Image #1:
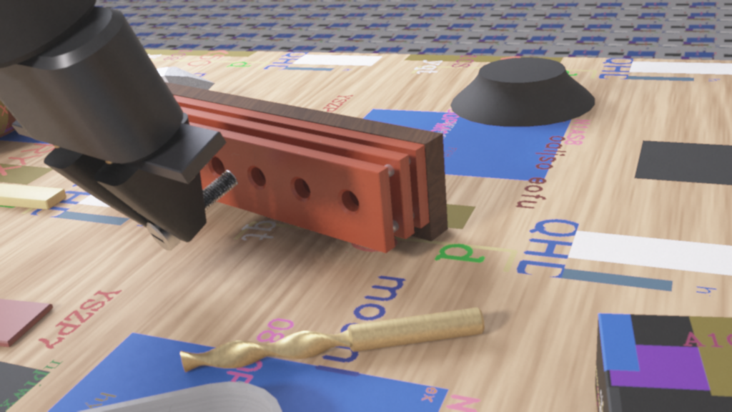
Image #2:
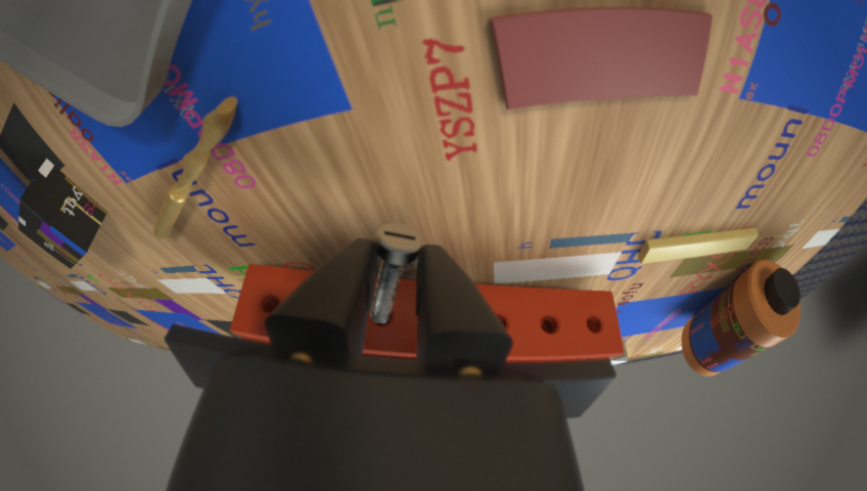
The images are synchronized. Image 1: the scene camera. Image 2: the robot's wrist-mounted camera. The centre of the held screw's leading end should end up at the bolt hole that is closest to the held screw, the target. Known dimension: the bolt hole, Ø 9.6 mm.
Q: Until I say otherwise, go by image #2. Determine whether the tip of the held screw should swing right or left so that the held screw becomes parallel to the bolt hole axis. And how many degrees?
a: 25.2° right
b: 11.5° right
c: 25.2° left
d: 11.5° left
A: b

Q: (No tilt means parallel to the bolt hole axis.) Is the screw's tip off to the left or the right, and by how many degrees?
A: The left, 11.5°

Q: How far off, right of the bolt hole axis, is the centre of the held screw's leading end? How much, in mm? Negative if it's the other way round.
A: -0.9

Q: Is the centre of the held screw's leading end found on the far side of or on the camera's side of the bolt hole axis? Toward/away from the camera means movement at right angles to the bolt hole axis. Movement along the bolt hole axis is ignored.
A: camera's side

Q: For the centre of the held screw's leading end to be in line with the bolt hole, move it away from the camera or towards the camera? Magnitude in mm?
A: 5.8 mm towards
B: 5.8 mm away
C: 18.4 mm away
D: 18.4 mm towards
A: B

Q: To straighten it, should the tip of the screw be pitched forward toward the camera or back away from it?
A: The tip should be pitched back away from the camera.

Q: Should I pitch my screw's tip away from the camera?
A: Yes.
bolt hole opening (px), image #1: [256, 177]
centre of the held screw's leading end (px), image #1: [232, 177]
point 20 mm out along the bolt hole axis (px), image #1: [224, 194]
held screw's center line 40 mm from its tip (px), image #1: [162, 234]
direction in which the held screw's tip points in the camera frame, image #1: [0.67, -0.62, 0.42]
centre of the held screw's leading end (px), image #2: [379, 316]
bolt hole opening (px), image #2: [381, 315]
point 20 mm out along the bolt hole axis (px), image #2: [380, 297]
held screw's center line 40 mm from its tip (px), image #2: [398, 241]
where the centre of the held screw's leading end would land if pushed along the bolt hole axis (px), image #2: [380, 327]
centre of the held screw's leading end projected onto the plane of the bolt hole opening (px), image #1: [254, 166]

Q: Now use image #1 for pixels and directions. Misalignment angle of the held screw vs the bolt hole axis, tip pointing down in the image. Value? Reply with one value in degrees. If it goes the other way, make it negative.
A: -11.5
